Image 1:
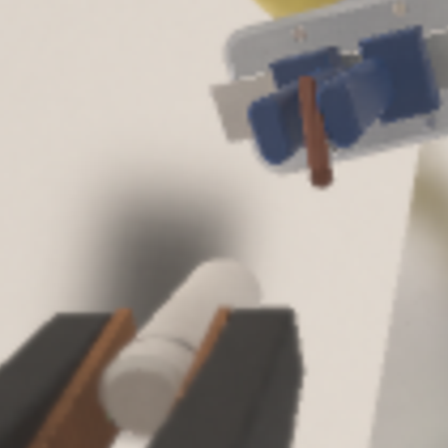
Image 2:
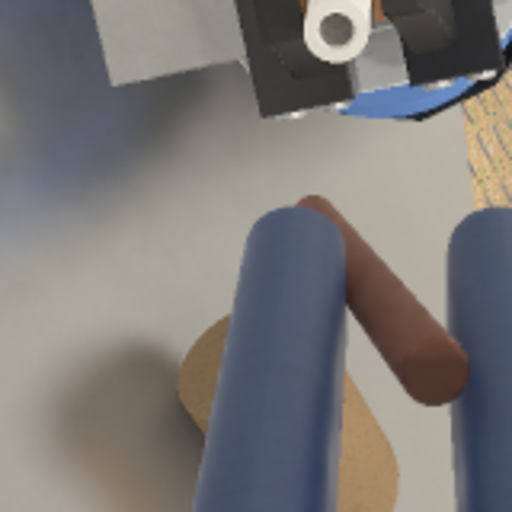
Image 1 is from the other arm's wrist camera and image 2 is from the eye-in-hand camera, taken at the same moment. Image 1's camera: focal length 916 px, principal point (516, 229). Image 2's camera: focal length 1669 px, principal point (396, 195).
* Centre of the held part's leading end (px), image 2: (312, 216)
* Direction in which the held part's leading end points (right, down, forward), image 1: [0.24, 0.43, -0.87]
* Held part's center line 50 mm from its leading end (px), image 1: (309, 99)
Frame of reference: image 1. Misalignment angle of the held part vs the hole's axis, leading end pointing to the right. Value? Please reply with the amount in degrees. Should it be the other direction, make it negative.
12
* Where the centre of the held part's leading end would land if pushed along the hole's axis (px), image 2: (335, 44)
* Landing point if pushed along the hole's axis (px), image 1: (231, 307)
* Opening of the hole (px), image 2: (336, 30)
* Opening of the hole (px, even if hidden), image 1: (225, 293)
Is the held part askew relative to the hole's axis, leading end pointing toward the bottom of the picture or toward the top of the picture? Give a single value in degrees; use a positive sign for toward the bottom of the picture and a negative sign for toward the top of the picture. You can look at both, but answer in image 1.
9
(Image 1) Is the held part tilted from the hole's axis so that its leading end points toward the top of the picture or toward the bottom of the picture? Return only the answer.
Down
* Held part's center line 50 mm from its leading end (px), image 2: (400, 328)
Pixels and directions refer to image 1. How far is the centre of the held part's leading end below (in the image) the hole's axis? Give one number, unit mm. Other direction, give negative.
1.9
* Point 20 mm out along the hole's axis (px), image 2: (330, 71)
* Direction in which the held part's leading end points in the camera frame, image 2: [-0.17, -0.15, 0.97]
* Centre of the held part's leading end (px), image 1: (322, 179)
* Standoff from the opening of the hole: 65.4 mm
